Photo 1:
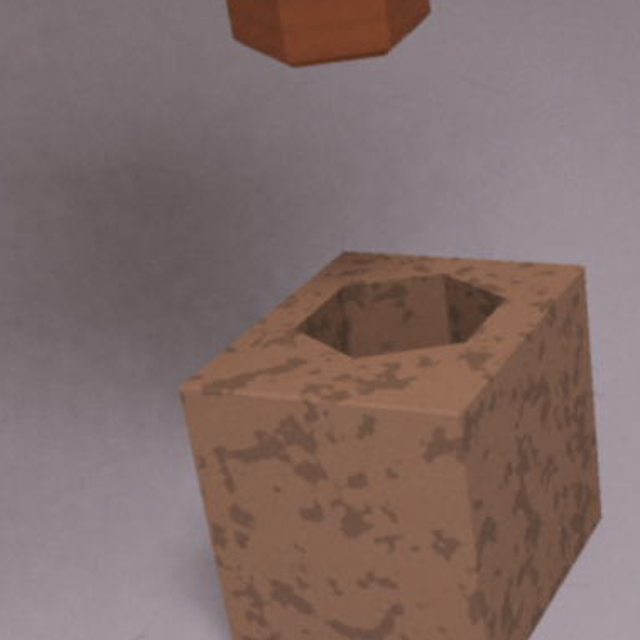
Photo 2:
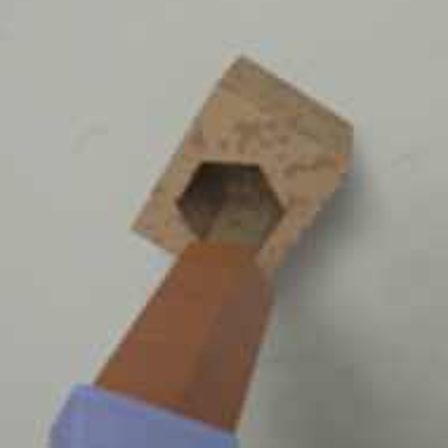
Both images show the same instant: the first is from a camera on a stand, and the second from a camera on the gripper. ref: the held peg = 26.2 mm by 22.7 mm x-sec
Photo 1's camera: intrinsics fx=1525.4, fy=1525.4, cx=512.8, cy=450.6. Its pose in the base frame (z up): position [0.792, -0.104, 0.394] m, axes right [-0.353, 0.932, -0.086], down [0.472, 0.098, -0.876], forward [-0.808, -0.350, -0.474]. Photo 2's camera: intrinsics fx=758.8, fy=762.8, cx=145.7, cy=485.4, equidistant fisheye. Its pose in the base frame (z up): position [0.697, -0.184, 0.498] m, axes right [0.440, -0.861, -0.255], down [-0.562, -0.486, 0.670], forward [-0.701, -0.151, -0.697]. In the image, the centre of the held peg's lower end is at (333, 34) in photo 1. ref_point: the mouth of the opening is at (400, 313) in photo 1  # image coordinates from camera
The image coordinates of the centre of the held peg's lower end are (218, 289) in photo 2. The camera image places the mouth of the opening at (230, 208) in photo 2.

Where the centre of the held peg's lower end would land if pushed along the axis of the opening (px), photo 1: (372, 307)
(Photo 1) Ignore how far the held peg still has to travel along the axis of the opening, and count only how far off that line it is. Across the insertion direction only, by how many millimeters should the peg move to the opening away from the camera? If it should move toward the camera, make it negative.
-4 mm
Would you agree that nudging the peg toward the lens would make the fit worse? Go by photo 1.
No
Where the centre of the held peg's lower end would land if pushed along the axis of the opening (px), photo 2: (244, 222)
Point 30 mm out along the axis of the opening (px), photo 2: (209, 255)
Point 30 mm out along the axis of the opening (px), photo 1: (373, 106)
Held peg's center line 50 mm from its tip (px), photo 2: (167, 394)
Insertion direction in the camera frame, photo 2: [0.26, -0.67, 0.70]
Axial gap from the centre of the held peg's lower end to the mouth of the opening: 39 mm
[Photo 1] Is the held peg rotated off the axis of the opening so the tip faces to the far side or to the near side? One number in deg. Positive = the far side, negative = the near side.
7
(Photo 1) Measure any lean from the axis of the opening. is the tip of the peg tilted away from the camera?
yes
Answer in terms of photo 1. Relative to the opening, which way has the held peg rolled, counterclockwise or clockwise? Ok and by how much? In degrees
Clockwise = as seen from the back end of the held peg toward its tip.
0°
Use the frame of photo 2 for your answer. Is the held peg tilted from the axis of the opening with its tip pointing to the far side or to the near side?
Far side
